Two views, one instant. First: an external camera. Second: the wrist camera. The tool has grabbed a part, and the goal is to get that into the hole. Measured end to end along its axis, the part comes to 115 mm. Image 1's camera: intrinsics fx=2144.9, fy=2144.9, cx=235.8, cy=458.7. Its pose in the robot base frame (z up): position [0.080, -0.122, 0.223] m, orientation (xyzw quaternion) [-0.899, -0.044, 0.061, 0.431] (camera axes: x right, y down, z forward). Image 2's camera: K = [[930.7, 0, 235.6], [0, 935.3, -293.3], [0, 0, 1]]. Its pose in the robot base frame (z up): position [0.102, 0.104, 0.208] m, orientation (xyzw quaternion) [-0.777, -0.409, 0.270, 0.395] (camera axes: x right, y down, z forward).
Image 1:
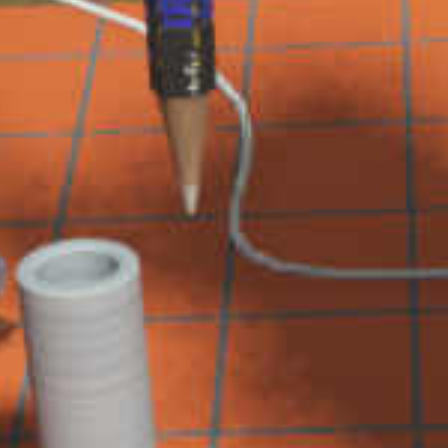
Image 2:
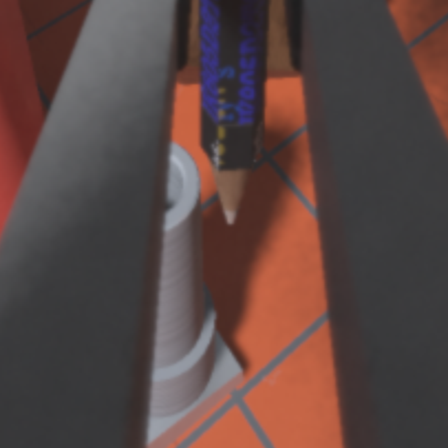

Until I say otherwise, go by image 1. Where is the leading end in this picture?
(191, 212)
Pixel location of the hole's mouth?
(77, 265)
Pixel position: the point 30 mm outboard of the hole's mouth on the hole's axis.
(54, 63)
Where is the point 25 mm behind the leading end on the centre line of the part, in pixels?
(180, 44)
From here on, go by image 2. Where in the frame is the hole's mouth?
(148, 182)
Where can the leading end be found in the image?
(230, 221)
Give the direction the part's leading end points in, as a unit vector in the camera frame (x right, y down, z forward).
[-0.01, 0.87, 0.50]
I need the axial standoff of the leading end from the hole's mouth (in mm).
5.0 mm
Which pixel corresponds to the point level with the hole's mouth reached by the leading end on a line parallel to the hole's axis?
(230, 240)
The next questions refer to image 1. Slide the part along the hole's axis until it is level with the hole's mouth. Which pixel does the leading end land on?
(193, 244)
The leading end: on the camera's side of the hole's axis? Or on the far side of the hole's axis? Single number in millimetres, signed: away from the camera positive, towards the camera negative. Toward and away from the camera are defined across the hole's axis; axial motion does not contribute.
3.1
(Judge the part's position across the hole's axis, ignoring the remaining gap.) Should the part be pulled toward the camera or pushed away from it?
pulled
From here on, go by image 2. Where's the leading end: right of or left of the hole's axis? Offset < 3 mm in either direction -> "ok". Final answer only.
Right
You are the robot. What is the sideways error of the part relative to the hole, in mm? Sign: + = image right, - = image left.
+13.0 mm
